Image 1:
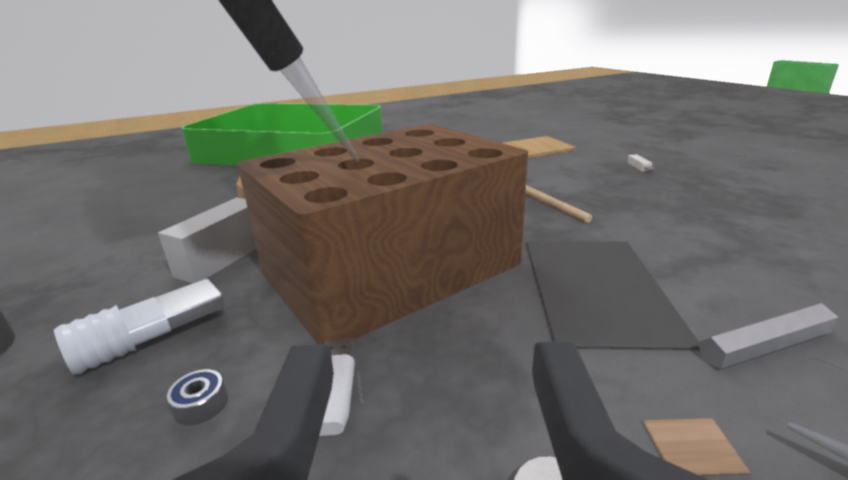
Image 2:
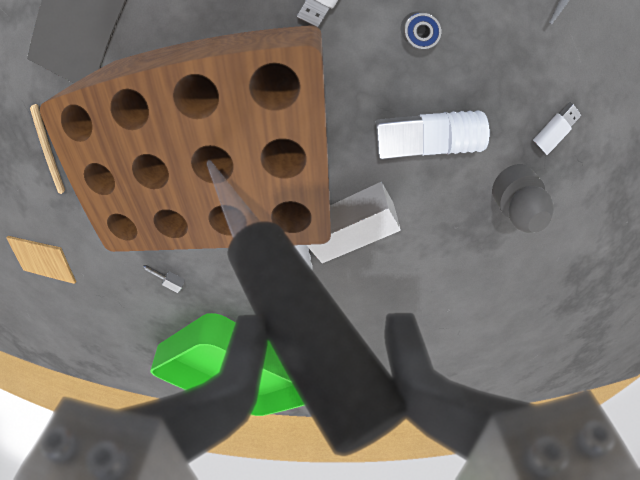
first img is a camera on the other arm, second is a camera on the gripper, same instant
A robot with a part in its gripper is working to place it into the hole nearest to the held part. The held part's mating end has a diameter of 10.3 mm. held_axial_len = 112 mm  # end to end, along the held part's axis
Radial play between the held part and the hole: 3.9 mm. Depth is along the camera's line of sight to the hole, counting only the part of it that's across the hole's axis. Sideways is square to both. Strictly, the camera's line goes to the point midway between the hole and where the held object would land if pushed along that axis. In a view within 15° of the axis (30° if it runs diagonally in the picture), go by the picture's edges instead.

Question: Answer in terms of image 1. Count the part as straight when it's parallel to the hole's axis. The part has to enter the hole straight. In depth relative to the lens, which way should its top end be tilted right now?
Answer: Away from the lens
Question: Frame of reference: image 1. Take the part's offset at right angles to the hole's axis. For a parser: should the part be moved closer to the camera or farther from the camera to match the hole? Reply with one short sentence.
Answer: It should be moved farther from the camera.
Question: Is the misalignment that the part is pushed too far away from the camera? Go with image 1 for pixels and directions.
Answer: No
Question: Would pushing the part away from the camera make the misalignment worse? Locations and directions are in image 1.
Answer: No
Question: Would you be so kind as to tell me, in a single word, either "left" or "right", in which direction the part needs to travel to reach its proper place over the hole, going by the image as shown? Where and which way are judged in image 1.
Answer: left
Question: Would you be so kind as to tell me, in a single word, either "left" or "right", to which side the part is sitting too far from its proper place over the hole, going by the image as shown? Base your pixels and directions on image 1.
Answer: right
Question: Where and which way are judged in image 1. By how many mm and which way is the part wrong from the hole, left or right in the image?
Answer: 1 mm right
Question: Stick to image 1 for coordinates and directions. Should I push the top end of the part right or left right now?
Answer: Right
